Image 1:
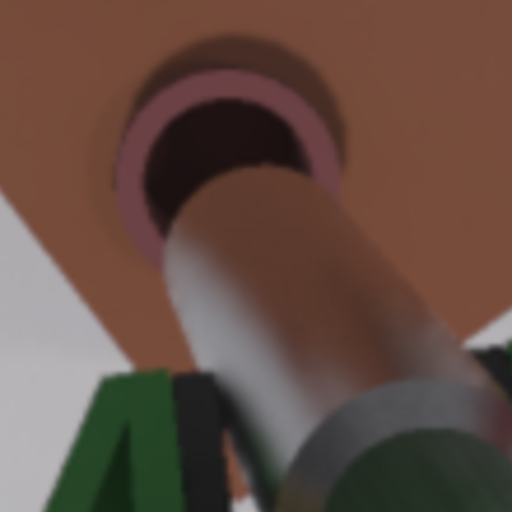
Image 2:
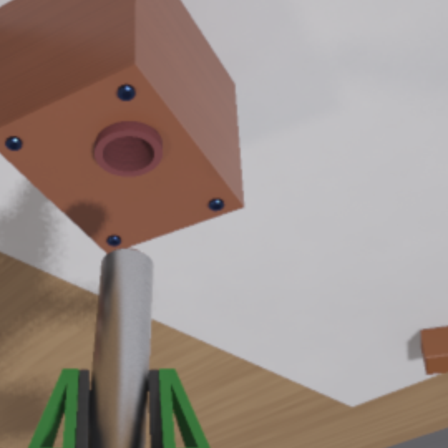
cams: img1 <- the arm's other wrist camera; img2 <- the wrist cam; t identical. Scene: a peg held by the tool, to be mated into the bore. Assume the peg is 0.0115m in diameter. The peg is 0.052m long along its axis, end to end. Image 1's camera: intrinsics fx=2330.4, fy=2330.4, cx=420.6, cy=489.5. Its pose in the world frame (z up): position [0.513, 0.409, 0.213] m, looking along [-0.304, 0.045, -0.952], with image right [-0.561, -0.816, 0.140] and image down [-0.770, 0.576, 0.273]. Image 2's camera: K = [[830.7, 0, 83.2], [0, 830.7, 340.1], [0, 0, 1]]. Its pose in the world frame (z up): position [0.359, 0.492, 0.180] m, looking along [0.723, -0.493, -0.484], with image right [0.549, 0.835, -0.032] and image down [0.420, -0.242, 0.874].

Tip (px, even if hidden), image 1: (259, 258)
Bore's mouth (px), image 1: (228, 183)
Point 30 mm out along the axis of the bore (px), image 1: (260, 259)
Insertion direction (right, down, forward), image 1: [-0.14, -0.27, 0.95]
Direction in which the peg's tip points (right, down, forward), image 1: [-0.19, -0.29, 0.94]
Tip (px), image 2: (127, 259)
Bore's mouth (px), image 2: (128, 154)
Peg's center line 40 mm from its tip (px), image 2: (116, 427)
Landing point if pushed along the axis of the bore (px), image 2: (128, 154)
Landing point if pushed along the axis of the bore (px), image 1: (228, 183)

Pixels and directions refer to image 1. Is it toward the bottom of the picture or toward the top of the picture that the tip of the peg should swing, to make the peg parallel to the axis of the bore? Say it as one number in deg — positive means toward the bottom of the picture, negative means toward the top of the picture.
+1

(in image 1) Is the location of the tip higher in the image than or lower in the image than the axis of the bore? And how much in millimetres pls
0.0 mm

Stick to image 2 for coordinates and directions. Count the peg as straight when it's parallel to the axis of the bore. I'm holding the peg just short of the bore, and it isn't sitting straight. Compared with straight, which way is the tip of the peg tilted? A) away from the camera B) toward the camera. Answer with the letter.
A
